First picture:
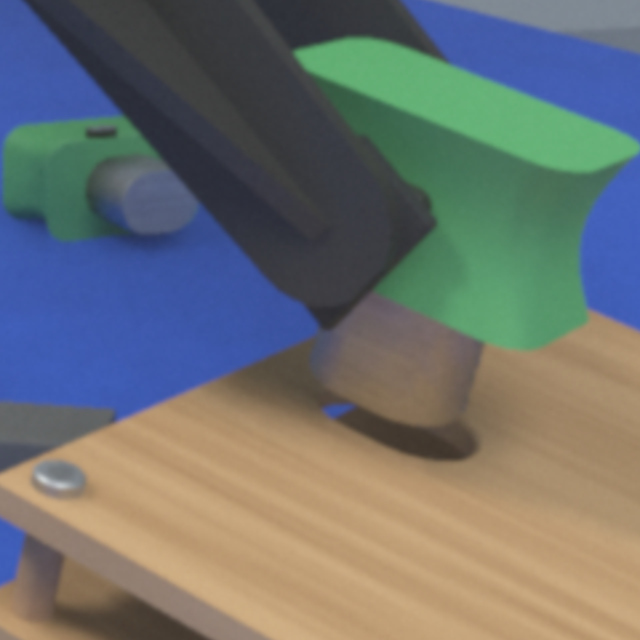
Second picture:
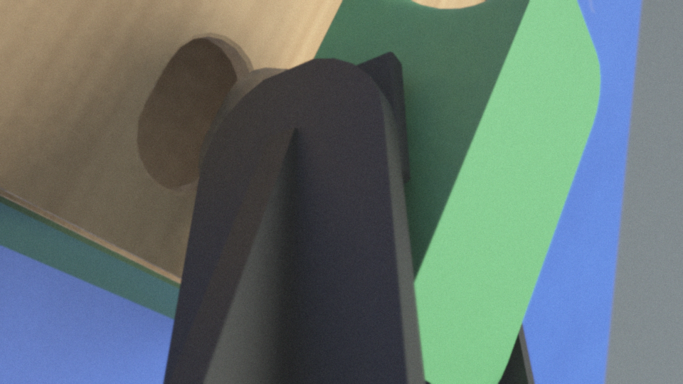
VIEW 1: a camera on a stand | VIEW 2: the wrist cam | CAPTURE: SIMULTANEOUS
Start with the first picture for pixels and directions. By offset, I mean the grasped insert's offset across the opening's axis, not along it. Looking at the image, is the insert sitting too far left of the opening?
Yes
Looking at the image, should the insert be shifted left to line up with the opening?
No
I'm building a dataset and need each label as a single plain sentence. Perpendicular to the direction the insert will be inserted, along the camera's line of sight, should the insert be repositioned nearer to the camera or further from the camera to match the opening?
It should be repositioned further from the camera.
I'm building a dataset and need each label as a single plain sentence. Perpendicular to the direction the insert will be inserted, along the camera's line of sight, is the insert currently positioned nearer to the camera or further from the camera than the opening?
It is positioned nearer to the camera.
